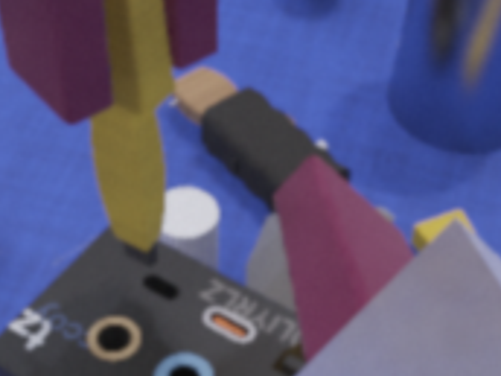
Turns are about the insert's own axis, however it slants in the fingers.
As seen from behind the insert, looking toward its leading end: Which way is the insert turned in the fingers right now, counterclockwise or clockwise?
counterclockwise
